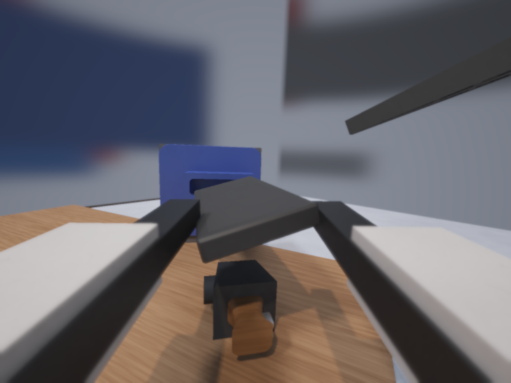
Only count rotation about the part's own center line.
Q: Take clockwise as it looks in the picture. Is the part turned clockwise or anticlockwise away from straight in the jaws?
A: anticlockwise
